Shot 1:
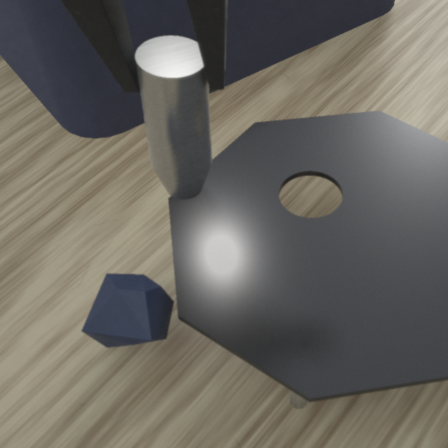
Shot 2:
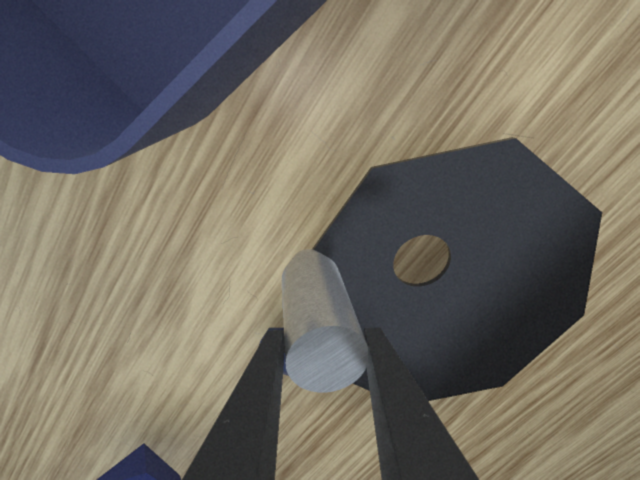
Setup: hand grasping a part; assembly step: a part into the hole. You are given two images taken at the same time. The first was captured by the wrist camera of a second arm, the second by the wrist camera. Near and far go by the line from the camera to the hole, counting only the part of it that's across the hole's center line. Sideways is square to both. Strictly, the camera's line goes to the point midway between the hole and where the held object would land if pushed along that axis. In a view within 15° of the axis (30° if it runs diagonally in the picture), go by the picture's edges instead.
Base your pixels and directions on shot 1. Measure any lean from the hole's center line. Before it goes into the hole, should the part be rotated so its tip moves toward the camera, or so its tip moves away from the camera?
It should be rotated so its tip moves away from the camera.

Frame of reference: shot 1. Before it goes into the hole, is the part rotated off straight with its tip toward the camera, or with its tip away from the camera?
It's rotated with its tip toward the camera.

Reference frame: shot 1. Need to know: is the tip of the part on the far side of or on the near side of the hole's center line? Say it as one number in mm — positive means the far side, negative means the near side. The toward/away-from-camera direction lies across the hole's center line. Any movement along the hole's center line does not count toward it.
6.1

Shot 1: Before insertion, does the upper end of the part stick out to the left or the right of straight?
right

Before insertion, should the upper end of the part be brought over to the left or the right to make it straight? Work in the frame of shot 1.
left
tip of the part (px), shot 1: [184, 186]
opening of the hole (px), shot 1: [310, 193]
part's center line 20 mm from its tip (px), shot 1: [179, 138]
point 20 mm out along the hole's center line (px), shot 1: [312, 148]
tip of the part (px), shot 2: [307, 264]
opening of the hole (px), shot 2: [422, 261]
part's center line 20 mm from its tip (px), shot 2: [313, 294]
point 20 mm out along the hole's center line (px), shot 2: [443, 292]
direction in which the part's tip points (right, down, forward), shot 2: [-0.13, -0.40, 0.91]
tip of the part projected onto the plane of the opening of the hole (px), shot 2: [307, 263]
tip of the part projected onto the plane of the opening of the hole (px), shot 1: [184, 188]

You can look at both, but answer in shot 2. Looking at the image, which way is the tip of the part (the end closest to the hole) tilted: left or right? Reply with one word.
left

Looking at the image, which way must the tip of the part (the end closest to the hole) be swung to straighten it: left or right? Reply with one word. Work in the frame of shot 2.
right
